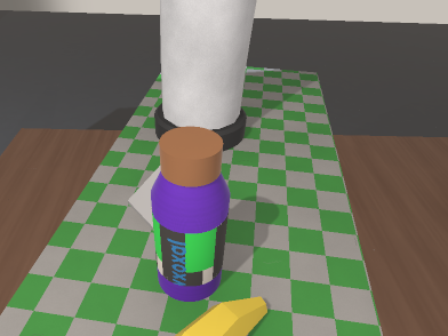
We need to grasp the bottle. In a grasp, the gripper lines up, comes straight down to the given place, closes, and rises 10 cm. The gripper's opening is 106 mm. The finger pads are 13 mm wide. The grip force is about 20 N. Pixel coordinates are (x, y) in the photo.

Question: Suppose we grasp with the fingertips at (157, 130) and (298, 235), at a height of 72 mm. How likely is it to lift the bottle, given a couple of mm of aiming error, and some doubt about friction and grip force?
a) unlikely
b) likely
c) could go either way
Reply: c
